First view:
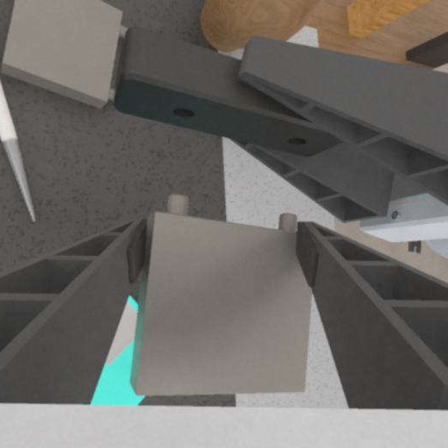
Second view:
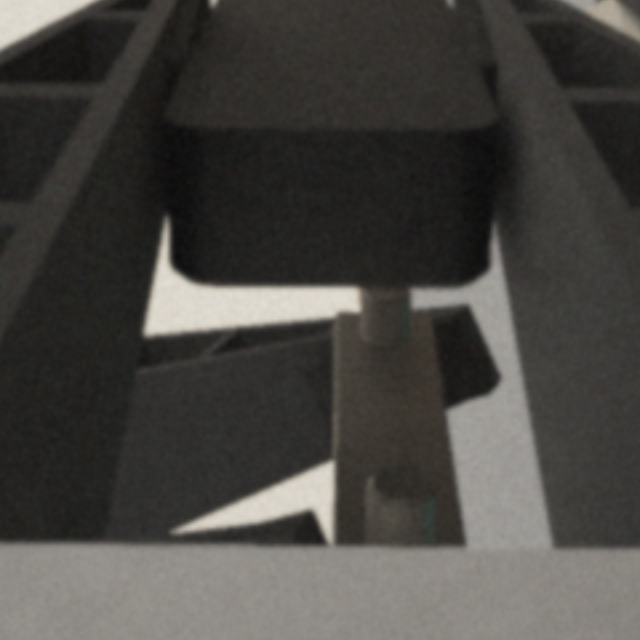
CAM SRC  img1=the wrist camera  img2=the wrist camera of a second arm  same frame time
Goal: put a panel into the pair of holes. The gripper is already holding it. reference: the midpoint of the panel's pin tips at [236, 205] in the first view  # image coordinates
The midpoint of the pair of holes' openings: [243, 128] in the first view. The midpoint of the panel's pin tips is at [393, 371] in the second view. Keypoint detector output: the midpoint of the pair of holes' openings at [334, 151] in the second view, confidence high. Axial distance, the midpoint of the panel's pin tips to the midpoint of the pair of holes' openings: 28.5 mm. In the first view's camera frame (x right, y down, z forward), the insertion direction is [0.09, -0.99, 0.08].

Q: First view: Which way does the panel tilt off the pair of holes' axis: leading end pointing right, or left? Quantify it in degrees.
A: 0.0 degrees

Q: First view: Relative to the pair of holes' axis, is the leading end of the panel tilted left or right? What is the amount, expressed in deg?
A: 0.0 degrees

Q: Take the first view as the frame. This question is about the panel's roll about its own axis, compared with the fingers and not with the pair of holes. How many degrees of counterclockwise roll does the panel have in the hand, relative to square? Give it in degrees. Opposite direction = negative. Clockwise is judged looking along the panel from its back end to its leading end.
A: -21.1

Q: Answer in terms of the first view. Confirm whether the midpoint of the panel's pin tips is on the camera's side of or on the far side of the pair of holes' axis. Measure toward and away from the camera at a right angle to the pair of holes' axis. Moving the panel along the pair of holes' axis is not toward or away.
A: Far side

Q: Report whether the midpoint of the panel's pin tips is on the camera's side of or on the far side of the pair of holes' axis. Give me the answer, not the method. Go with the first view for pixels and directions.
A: Far side

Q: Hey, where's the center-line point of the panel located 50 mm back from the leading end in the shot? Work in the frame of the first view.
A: [225, 333]

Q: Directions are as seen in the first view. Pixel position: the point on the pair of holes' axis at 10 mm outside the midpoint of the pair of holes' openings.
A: [241, 153]

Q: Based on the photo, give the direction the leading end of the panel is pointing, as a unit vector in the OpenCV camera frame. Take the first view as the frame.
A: [0.09, -0.99, 0.08]

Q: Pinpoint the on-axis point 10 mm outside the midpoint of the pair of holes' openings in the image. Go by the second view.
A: [334, 226]

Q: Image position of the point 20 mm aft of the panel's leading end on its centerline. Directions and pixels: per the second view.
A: [389, 509]

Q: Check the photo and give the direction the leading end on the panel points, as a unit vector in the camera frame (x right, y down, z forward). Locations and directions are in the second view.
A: [0.01, -0.97, -0.25]

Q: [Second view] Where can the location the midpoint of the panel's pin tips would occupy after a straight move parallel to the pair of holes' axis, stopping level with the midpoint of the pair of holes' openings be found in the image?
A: [397, 160]

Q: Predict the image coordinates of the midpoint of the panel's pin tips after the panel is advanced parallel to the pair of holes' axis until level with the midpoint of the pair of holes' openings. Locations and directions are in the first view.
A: [243, 136]

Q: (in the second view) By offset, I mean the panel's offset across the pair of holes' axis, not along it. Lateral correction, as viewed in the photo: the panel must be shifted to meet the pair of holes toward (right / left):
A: Left
